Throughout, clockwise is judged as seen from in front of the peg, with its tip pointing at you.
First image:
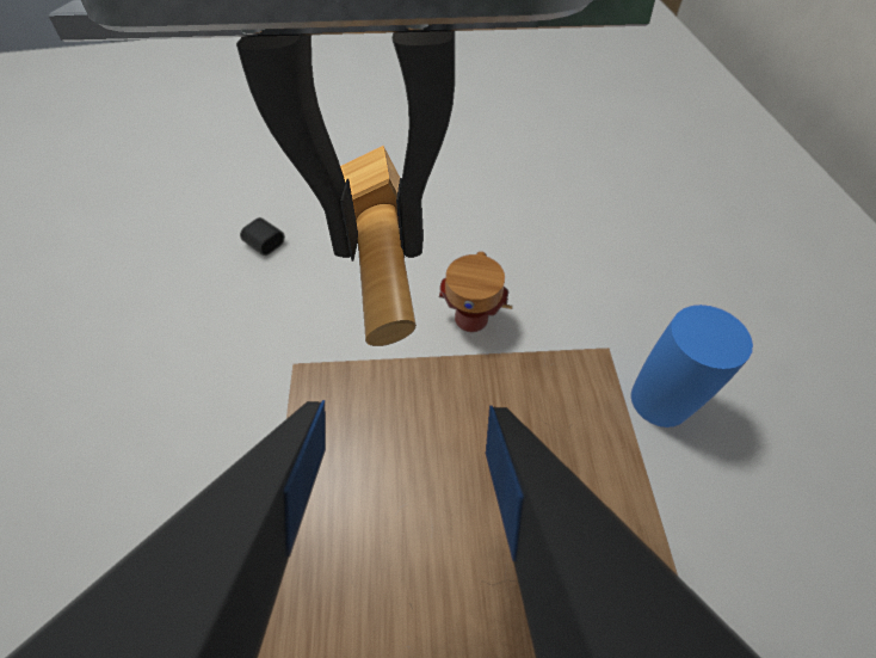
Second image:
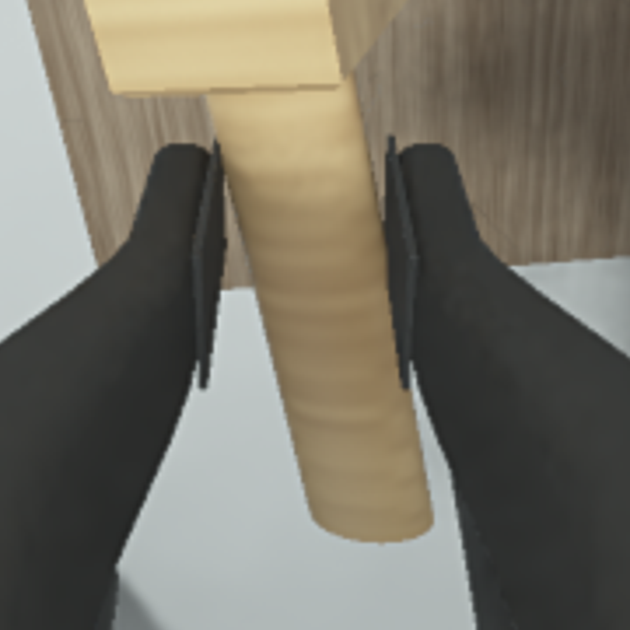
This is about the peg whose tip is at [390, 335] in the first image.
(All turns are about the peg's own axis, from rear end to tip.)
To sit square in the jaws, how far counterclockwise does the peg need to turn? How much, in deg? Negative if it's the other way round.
-21
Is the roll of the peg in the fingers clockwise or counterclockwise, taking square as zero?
Counterclockwise
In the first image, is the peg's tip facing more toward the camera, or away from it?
Toward
